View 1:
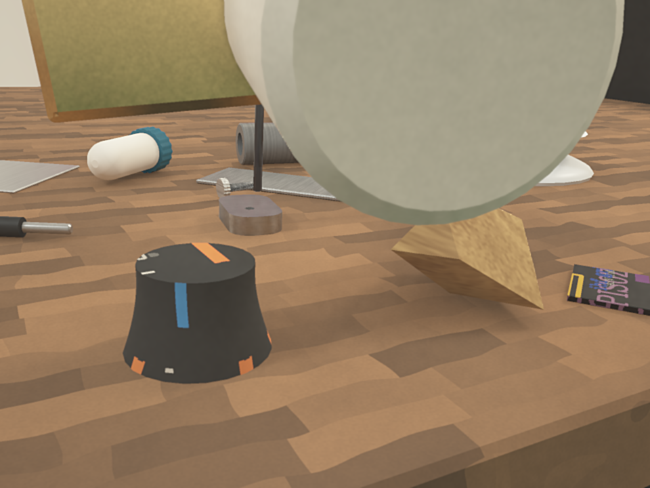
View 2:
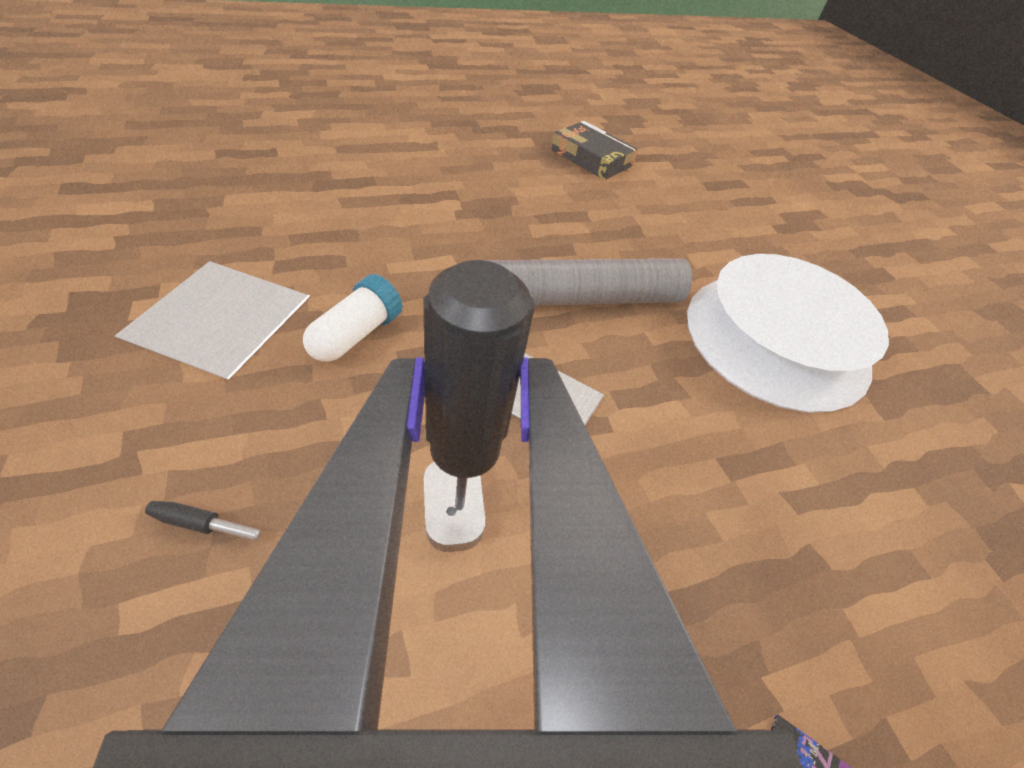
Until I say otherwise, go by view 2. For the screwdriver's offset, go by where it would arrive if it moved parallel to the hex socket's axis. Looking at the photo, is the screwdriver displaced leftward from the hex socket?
No

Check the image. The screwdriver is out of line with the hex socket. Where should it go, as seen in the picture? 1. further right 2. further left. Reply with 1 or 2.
2

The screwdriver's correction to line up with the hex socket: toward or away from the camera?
Away

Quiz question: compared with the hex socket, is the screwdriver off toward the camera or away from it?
Toward it
